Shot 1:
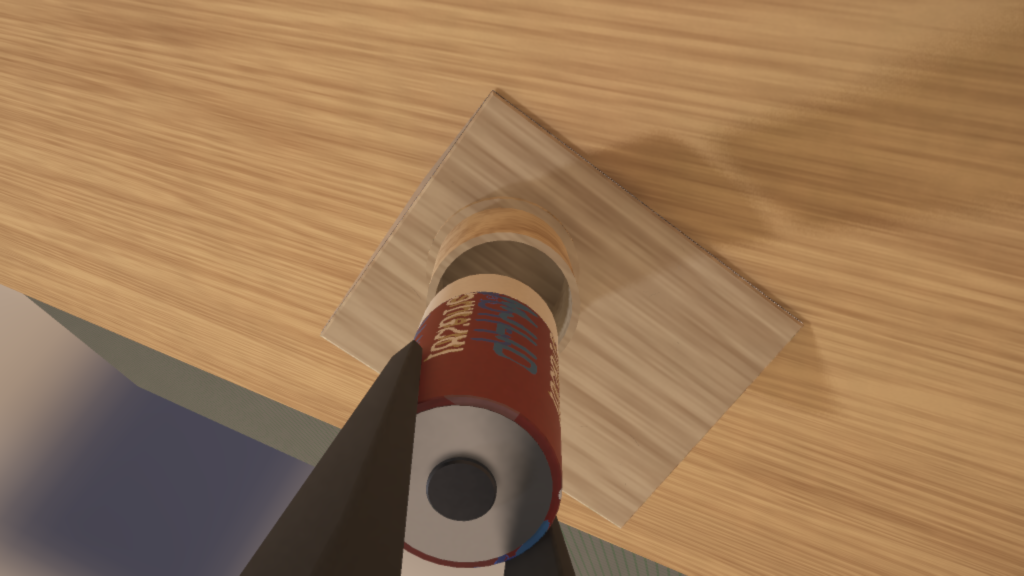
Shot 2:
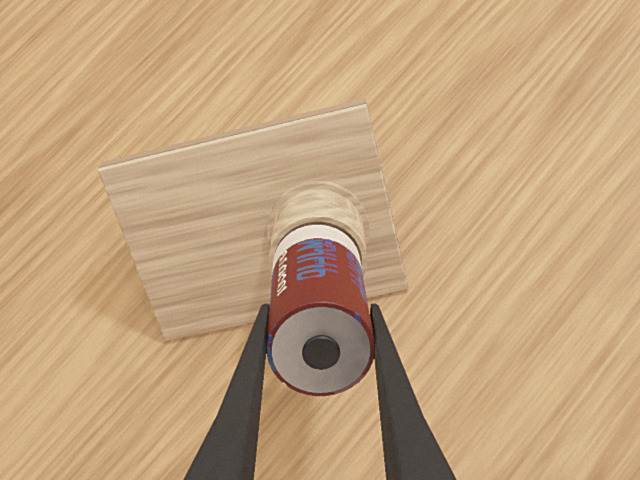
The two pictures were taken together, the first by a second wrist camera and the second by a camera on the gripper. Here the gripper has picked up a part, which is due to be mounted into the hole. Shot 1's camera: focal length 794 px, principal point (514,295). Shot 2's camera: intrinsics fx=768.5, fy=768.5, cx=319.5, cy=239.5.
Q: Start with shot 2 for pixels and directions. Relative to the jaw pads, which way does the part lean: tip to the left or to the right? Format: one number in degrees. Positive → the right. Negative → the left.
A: -1.4

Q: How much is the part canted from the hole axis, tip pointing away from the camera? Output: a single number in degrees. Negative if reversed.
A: +3.1

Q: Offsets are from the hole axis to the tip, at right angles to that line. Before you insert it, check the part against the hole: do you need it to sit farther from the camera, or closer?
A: Farther

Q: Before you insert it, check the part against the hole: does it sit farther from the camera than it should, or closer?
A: Closer

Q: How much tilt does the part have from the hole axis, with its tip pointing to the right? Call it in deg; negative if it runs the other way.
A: -1.4
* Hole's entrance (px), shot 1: (503,307)
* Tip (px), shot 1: (488,338)
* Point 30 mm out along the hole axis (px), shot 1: (504,367)
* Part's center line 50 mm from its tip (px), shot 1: (461,486)
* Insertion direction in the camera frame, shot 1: [-0.02, -0.32, 0.95]
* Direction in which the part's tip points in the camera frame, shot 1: [0.04, -0.33, 0.94]
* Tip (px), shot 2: (316,264)
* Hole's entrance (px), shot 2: (317,261)
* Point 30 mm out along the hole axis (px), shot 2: (317,311)
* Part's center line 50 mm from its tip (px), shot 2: (321,351)
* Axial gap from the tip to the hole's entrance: 10 mm
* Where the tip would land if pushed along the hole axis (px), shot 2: (316,250)
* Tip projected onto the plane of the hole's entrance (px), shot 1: (489,320)

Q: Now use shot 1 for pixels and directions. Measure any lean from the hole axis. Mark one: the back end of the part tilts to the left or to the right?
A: left

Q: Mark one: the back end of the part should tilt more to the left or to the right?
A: right

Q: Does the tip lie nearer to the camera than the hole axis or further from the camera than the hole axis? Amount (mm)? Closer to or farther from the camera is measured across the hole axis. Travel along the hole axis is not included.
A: Further, 3 mm
